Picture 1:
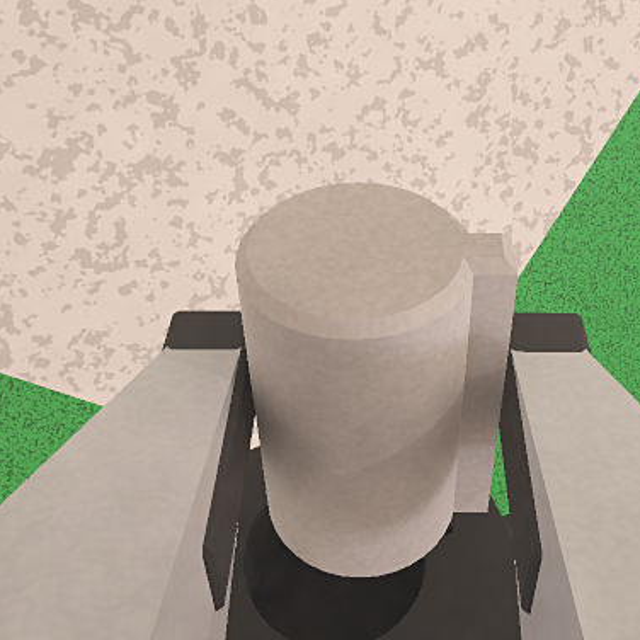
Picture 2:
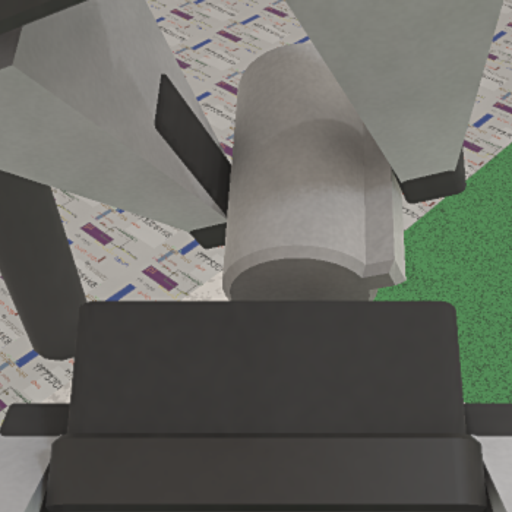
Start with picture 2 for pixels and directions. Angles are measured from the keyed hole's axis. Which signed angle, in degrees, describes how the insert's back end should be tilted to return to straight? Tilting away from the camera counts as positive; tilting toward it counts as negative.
-7°
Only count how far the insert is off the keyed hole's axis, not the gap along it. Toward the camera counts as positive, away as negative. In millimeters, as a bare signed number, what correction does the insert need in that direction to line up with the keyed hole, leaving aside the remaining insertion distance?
2
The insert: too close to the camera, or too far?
Too far
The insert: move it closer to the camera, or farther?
Closer
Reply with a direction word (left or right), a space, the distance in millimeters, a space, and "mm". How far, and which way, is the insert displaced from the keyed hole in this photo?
right 4 mm
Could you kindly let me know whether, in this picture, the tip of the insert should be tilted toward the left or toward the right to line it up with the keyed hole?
The tip should be tilted toward the right.
